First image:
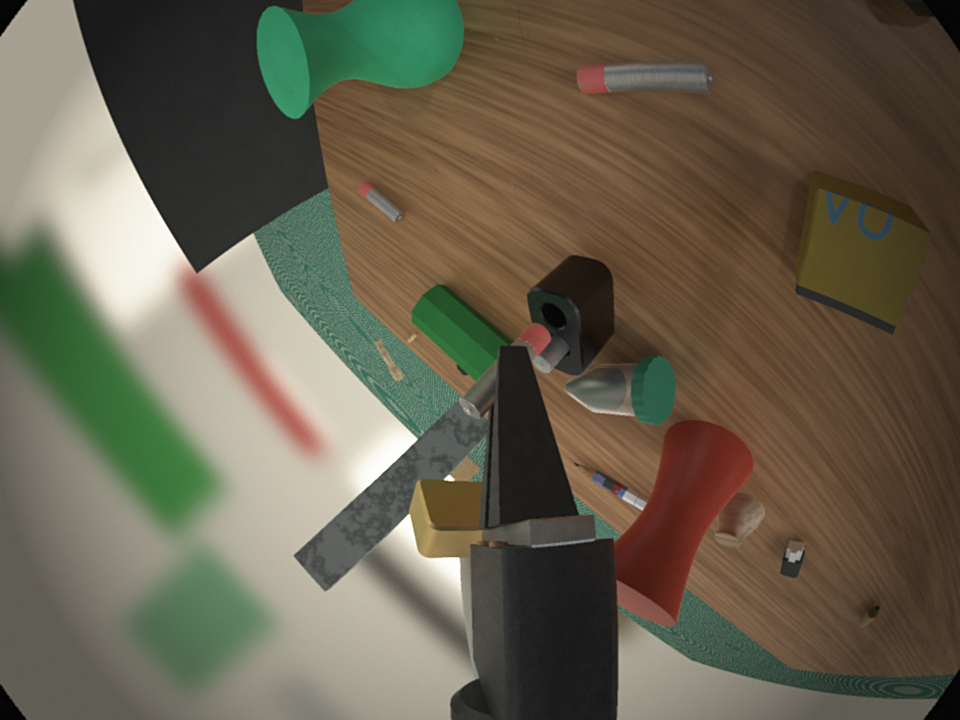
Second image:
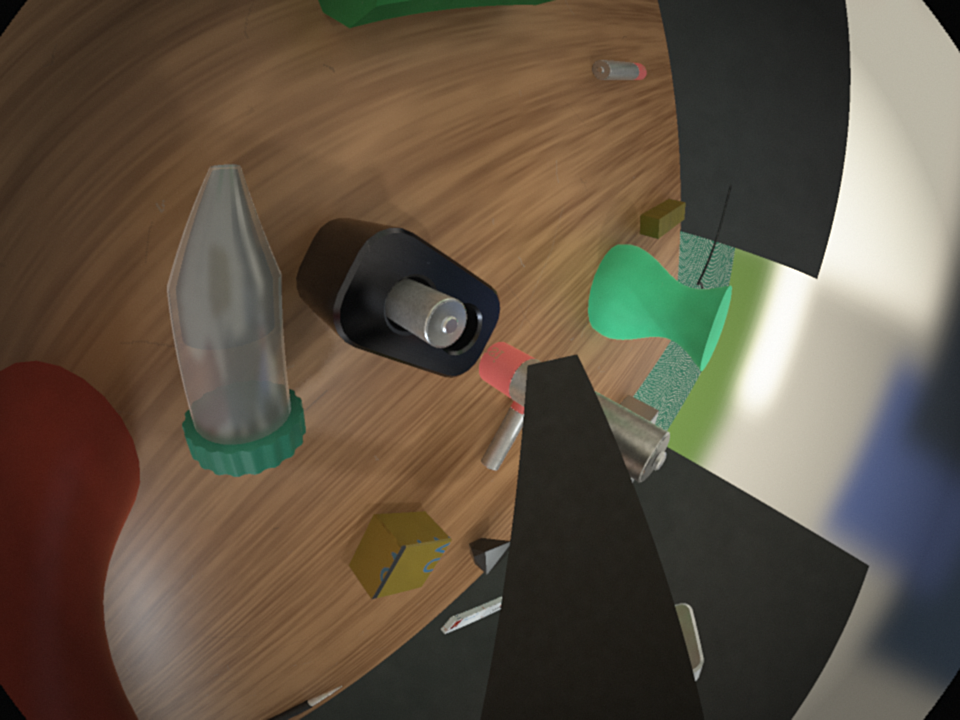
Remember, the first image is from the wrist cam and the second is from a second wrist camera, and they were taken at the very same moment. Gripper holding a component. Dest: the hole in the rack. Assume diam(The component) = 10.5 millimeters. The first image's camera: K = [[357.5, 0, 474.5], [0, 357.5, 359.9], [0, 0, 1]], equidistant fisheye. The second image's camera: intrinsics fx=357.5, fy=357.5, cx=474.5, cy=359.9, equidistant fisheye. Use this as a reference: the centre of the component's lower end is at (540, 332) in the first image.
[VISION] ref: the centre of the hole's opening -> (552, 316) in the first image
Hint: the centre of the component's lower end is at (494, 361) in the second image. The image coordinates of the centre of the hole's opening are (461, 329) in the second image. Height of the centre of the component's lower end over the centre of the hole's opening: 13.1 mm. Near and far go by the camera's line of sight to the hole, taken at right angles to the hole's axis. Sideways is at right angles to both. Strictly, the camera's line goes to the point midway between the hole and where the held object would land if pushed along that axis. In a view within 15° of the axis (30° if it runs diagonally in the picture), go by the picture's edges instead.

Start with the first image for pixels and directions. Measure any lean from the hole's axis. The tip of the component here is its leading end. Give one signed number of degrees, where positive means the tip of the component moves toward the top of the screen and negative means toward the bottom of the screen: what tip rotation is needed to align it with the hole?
-1.9
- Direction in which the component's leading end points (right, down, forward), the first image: [0.65, -0.65, 0.39]

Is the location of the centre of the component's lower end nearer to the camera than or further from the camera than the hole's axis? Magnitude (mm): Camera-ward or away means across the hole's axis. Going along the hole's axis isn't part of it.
3 mm nearer

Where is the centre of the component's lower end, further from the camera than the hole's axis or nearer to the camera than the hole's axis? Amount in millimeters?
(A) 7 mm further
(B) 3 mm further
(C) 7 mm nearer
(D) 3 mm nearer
D
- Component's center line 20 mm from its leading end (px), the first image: (510, 365)
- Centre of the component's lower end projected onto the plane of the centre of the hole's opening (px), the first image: (558, 314)
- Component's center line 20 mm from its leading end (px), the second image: (558, 399)
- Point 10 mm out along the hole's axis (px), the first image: (539, 329)
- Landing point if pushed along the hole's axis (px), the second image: (460, 342)
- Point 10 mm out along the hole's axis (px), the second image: (487, 343)

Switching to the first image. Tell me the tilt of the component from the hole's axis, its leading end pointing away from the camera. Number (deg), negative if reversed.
-1.2
